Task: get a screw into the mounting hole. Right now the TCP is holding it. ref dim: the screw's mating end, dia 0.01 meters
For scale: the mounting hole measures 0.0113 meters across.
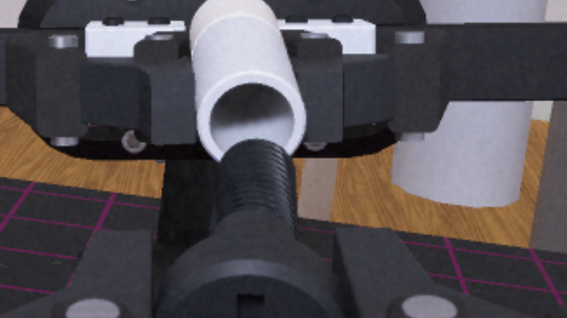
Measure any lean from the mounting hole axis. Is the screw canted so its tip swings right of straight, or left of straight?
Right

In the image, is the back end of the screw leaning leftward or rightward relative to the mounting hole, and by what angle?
Leftward, 5°

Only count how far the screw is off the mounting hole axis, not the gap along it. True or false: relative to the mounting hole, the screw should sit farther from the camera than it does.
False

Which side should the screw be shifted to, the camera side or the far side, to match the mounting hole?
The camera side, 2 mm.

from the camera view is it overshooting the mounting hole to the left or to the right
to the left
